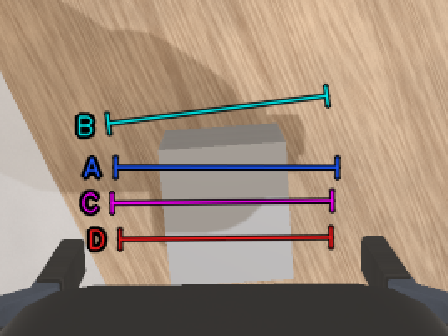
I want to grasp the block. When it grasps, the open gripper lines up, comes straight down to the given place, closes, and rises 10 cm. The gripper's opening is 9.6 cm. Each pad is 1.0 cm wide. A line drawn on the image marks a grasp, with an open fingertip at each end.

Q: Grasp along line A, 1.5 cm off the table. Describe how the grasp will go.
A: It's held firmly, and lifts cleanly.
